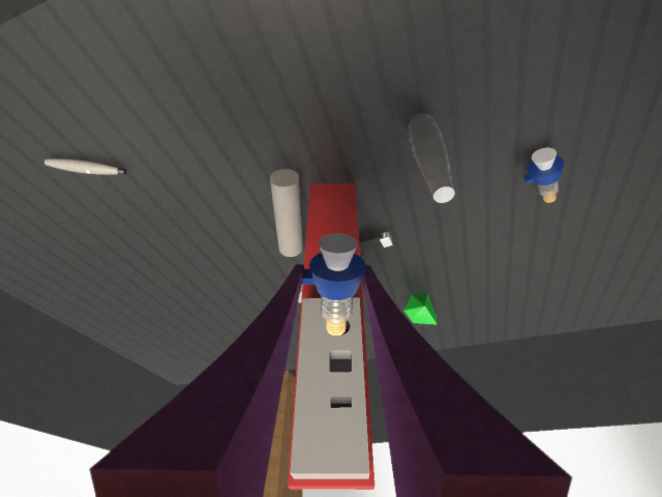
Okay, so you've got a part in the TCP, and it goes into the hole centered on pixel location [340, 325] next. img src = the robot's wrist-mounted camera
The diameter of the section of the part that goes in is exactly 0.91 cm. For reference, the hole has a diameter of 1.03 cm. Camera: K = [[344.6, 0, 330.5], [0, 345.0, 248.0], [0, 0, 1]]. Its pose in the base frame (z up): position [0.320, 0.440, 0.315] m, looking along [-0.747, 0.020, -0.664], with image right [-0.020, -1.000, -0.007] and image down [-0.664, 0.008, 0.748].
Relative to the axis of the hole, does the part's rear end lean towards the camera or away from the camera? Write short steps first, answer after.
If it were straight, the part would be seen about 29° from end-on
It's seen about 46° from end-on
Its rear end leans 46 - 29 = 17° away from the camera, so its tip points towards the camera
Final answer: away

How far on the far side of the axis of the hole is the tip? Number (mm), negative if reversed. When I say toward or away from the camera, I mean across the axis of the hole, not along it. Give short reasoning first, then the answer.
Tip at [336, 328], hole at [340, 325]
Gap along the axis ≈ 19.3 mm
Pushed straight in, it lands at [337, 347]
Its miss has a component of 21.2 px towards the camera
Scale that way ≈ 1.74 px/mm
Offset = 21.2 / 1.74 = 12.2 mm
Final answer: -12.2

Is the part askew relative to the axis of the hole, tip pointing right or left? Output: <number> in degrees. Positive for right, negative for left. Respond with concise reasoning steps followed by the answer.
Tip at [336, 328]
30 mm back along its center line: [337, 277]
If it were straight, that would be at [333, 292]
The difference has a component of 4.3 px right
At about 2.4 px/mm, that's 4.3 / 2.4 = 1.8 mm
Its rear end leans asin(1.8 / 30) = 3° that way, so its tip points left
Final answer: -3

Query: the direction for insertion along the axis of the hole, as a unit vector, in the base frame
[-1.00, -0.02, 0.00]

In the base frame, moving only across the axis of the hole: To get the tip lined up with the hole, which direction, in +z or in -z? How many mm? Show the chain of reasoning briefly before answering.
Move right ≈ 2.1 mm, along [0.02, -1.00, -0.04]
Move away from the camera ≈ 12.2 mm, along [0.00, 0.04, -1.00]
z: 2.1 × -0.04 + 12.2 × -1.0 = -12.3 mm
Final answer: -z, 12.3 mm

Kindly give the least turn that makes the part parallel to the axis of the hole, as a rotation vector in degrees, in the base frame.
[0, -17, 3]

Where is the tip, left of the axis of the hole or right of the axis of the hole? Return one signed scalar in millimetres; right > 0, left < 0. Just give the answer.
-2.1

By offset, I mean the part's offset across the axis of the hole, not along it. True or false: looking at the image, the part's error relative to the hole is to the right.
False

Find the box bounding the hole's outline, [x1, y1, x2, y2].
[330, 317, 349, 334]

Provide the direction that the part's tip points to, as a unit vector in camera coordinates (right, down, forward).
[-0.01, 0.85, 0.52]

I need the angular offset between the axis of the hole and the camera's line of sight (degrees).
29°

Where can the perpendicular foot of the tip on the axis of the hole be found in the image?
[339, 306]

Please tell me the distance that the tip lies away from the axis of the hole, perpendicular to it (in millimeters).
12.3 mm
